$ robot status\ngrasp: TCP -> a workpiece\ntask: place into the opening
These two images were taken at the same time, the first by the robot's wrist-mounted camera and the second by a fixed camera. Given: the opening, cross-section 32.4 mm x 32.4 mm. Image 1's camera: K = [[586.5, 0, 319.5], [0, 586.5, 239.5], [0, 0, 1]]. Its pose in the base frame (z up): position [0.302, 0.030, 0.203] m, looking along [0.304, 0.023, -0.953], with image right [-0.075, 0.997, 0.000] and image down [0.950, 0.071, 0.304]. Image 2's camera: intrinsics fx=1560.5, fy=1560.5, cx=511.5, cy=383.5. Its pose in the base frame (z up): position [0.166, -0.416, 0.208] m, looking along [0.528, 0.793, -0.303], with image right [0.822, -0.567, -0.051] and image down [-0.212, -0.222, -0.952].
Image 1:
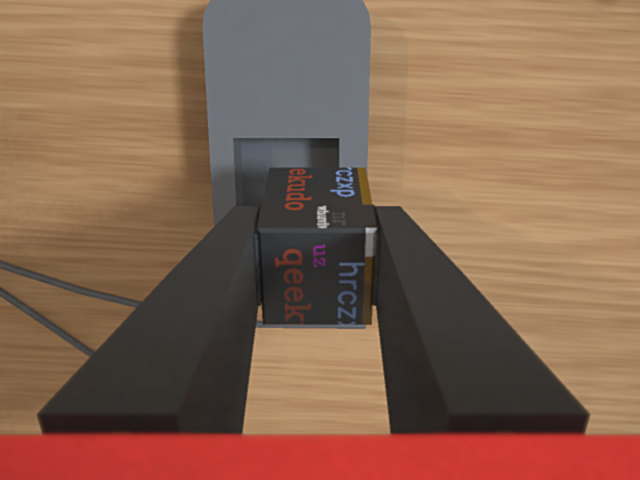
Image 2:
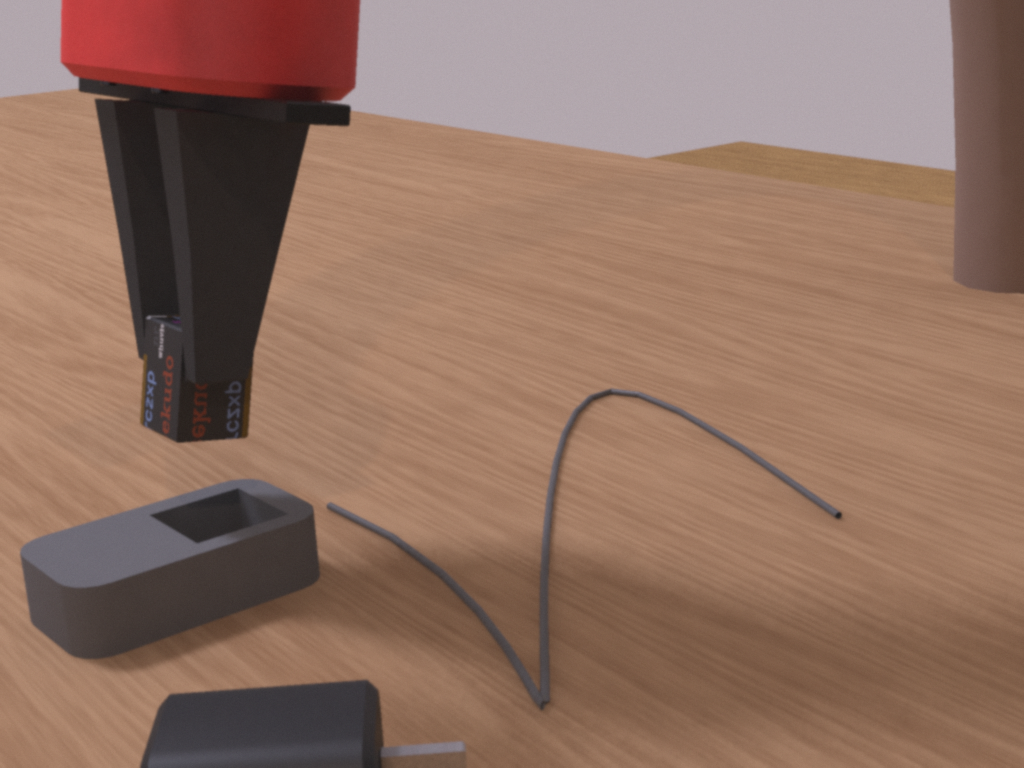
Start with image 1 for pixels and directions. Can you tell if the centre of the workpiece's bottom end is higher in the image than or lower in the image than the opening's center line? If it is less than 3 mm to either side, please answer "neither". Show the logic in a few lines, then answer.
Leading end at (317, 209), opening at (287, 190)
Gap along the axis ≈ 25.7 mm
Pushed straight in, it lands at (318, 188)
Its miss has a component of 1.5 px up in the image
Scale that way ≈ 3.13 px/mm
Offset = 1.5 / 3.13 = 0.5 mm
=> neither
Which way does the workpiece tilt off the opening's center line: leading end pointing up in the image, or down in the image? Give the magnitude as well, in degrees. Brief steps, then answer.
Leading end at (317, 209)
30 mm back along its center line: (317, 267)
If it were straight, that would be at (317, 244)
The difference has a component of 24.1 px down in the image
At about 4.21 px/mm, that's 24.1 / 4.21 = 5.7 mm
Its back end leans asin(5.7 / 30) = 11° that way, so its leading end points up in the image
=> up, 11°
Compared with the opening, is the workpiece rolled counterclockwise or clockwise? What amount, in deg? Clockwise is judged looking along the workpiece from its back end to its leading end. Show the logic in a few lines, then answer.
Across its leading end, its midline runs from (274, 209) to (361, 209)
Matched to the opening, that would run from (274, 209) to (361, 209)
So it's rolled about 0°
=> 0°
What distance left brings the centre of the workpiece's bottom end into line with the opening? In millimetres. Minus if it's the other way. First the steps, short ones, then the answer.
Leading end at (317, 209), opening at (287, 190)
Gap along the axis ≈ 25.7 mm
Pushed straight in, it lands at (318, 188)
Its miss has a component of 30.9 px right
Scale that way ≈ 3.2 px/mm
Offset = 30.9 / 3.2 = 9.7 mm
=> 9.7
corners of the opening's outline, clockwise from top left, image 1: (233, 138), (339, 138), (338, 239), (237, 239)
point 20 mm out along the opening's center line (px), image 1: (283, 206)
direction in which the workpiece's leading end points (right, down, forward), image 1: [0.00, -0.48, 0.88]
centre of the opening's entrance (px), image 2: (218, 514)
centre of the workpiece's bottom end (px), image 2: (193, 432)
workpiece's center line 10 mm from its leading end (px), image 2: (195, 401)
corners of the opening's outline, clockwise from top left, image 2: (149, 515), (238, 488), (288, 514), (197, 543)
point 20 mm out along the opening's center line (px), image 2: (211, 455)
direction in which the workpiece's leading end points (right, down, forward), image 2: [-0.10, 0.98, 0.19]
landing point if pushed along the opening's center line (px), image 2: (202, 507)
